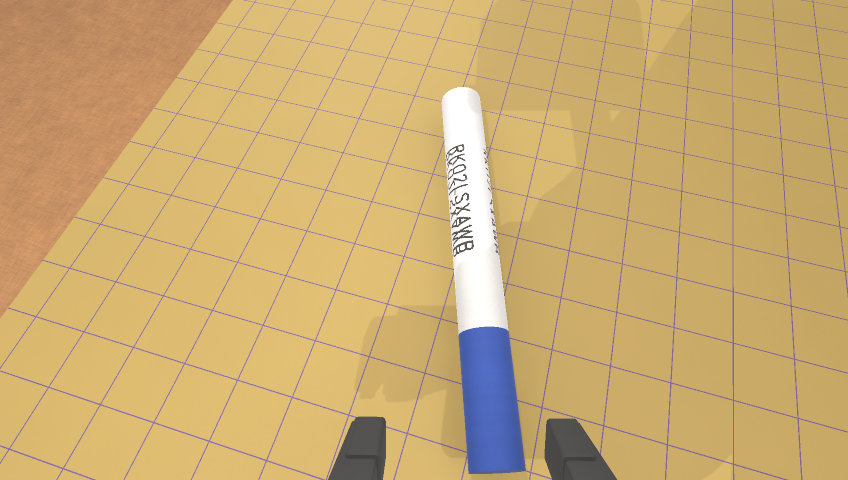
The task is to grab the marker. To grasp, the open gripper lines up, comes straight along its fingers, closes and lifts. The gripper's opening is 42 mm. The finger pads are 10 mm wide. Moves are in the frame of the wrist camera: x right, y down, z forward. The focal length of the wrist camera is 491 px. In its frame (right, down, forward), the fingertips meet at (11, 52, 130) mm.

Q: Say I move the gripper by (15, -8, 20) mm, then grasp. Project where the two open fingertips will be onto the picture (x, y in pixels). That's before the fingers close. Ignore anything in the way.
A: (439, 386) and (577, 387)

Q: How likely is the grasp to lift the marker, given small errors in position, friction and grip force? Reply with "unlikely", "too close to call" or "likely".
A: likely

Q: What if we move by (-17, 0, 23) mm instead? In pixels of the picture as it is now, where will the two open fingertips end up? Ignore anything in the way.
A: (337, 407) and (471, 408)

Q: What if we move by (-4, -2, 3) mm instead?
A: (370, 424) and (526, 425)

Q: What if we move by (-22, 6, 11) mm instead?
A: (310, 442) and (457, 444)
